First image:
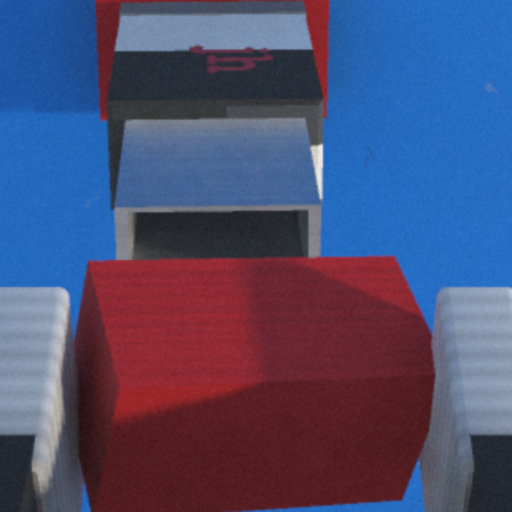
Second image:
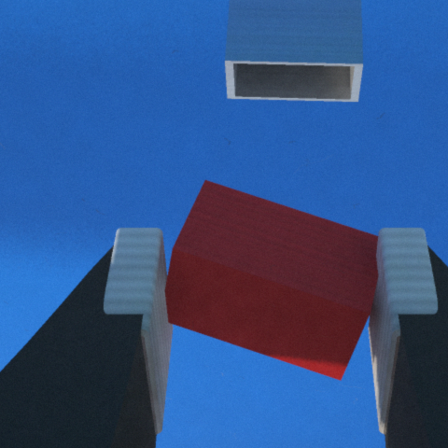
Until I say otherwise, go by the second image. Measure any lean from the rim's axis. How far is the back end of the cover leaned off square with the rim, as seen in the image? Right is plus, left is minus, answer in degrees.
-12.3°
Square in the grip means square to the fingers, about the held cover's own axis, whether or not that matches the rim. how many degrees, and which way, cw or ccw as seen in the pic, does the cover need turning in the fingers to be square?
11.6° ccw
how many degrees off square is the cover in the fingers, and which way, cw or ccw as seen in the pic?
11.6° cw
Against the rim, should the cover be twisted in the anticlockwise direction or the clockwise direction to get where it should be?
anticlockwise
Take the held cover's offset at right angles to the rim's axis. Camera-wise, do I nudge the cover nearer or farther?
nearer
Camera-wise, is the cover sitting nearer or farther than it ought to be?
farther
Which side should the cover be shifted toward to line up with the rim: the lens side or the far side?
the lens side
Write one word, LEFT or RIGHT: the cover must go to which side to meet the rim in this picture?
RIGHT
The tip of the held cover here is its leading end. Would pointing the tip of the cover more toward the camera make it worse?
No
